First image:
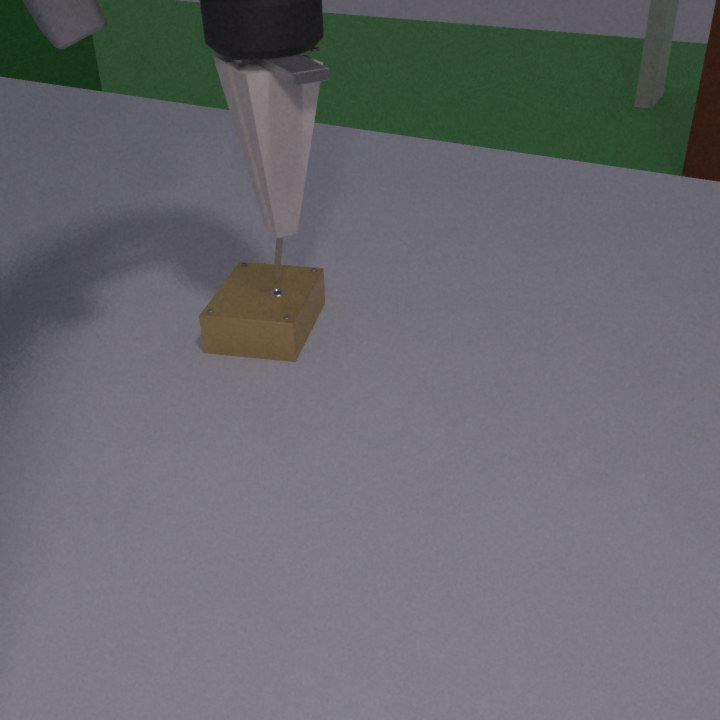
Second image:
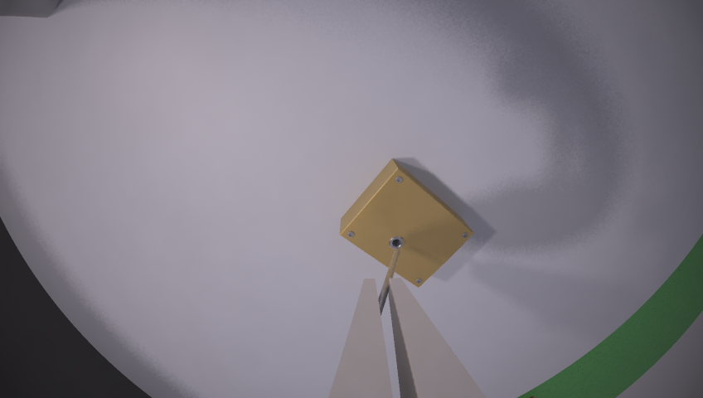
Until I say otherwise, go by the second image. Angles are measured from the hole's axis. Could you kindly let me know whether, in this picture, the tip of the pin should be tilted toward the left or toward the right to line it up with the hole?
The tip should be tilted toward the left.

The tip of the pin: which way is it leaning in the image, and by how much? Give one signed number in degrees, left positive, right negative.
-17°
